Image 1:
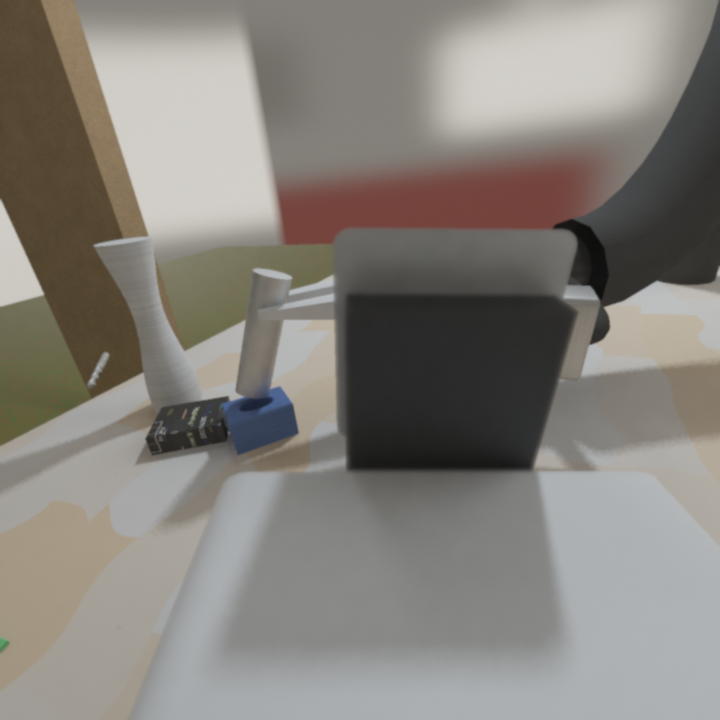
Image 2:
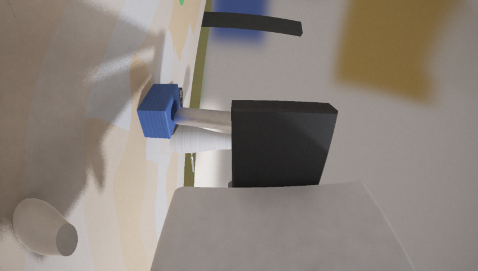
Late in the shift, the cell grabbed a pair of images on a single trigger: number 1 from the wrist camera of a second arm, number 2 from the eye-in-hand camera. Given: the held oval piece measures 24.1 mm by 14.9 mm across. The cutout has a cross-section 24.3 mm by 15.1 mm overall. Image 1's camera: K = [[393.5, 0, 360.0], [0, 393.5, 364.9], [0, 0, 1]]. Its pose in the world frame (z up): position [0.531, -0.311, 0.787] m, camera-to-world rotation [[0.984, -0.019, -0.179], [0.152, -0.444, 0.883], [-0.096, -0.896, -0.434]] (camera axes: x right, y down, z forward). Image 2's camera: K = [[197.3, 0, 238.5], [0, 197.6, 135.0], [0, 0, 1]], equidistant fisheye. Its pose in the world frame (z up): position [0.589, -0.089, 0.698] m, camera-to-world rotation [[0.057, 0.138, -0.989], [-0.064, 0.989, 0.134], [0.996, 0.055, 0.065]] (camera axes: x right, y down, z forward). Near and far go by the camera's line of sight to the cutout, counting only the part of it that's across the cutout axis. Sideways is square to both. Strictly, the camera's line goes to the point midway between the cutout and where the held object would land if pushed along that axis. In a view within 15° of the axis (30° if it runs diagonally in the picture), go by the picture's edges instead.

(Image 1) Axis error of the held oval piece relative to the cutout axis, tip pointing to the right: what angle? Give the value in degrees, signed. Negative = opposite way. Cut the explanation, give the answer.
-19
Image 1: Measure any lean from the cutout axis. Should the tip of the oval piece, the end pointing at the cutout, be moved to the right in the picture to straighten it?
Yes
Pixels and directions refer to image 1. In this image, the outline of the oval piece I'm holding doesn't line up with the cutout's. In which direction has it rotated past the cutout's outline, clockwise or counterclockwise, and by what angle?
Clockwise, 16°.
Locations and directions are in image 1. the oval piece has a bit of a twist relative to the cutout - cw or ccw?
cw
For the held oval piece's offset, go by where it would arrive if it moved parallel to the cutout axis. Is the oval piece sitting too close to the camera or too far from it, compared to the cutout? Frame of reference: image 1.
Too far
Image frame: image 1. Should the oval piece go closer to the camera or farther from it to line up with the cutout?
Closer
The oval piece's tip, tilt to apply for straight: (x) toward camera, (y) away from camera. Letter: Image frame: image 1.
x
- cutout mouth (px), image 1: (256, 403)
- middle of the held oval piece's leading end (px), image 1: (252, 392)
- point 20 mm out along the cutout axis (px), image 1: (249, 379)
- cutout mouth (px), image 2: (174, 109)
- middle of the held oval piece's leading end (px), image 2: (181, 115)
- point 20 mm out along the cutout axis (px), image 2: (194, 110)
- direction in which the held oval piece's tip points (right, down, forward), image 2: [-0.95, -0.13, 0.29]
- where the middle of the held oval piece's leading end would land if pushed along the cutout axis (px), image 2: (175, 115)
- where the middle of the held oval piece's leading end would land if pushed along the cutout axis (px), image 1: (254, 399)
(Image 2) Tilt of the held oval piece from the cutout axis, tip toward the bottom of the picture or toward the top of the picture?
up
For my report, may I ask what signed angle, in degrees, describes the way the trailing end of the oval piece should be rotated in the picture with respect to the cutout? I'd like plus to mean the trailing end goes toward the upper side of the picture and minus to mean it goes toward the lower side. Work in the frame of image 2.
+3°
